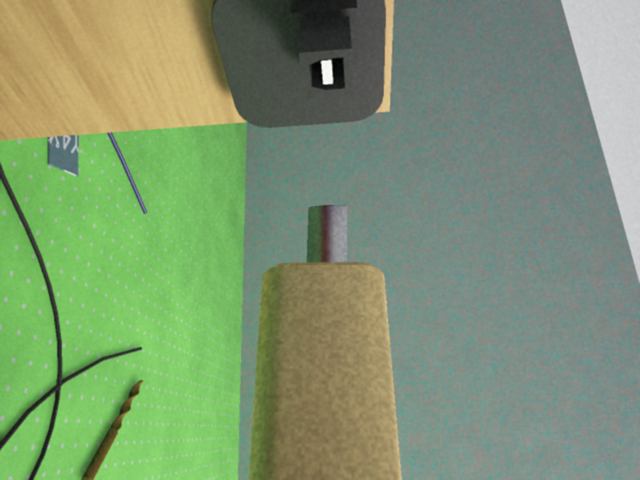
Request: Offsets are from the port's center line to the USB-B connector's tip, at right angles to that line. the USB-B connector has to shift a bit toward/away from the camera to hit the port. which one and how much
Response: toward, 2 mm
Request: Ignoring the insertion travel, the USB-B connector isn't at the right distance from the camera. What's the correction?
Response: Bring it closer to the camera.
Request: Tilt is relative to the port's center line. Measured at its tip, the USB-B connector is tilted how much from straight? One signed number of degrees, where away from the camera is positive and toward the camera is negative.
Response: -16.8°
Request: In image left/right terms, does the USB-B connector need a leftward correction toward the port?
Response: No
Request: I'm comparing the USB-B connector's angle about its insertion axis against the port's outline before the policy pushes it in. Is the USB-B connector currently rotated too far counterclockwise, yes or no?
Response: No.
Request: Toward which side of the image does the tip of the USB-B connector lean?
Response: Right
